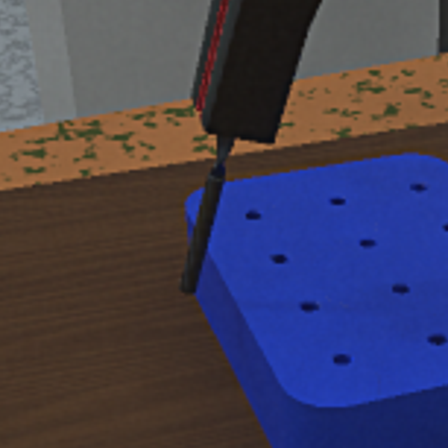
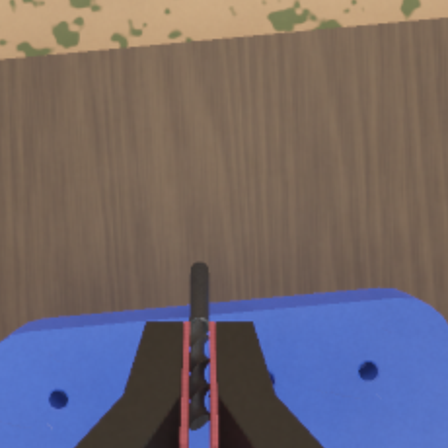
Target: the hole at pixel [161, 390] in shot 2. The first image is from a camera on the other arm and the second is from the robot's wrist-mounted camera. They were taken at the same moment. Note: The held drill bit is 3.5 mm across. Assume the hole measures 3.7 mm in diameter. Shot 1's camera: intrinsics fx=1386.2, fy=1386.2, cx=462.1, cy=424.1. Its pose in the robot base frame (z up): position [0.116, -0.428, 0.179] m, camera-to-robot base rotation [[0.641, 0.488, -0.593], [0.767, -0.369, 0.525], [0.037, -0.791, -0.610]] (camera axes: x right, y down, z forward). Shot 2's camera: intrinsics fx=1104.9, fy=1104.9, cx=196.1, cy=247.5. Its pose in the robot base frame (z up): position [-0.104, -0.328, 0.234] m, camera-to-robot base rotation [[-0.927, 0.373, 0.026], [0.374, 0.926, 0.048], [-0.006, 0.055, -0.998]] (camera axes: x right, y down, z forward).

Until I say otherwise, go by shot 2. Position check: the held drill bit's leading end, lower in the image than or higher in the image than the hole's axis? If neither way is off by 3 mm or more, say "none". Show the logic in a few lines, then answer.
Leading end at (199, 269), hole at (161, 390)
Gap along the axis ≈ 2.7 mm
Pushed straight in, it lands at (199, 268)
Its miss has a component of 122.0 px toward the top of the picture
Scale that way ≈ 5.22 px/mm
Offset = 122.0 / 5.22 = 23.4 mm
=> Higher

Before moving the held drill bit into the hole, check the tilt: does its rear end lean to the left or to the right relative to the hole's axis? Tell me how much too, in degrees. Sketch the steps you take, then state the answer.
Leading end at (199, 269)
50 mm back along its center line: (199, 396)
If it were straight, that would be at (198, 295)
The difference has a component of 0.9 px to the right
At about 6.96 px/mm, that's 0.9 / 6.96 = 0.1 mm
Its rear end leans asin(0.1 / 50) = 0° that way
=> 0 deg

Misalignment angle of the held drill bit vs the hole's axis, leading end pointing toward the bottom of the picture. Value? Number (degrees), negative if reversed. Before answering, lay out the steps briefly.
Leading end at (199, 269)
50 mm back along its center line: (199, 396)
If it were straight, that would be at (198, 295)
The difference has a component of 102.7 px toward the bottom of the picture
At about 6.91 px/mm, that's 102.7 / 6.91 = 14.9 mm
Its rear end leans asin(14.9 / 50) = 17° that way, so its leading end points toward the top of the picture
=> -17
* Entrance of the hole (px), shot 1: (309, 305)
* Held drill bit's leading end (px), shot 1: (187, 291)
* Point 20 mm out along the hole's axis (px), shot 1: (306, 218)
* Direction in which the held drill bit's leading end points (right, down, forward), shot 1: [-0.32, 0.80, 0.50]
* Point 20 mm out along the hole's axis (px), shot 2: (157, 411)
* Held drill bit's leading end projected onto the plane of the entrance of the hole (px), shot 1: (188, 302)

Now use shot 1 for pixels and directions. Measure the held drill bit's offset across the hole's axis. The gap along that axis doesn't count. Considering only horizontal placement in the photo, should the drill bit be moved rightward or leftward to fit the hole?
It should be moved rightward.
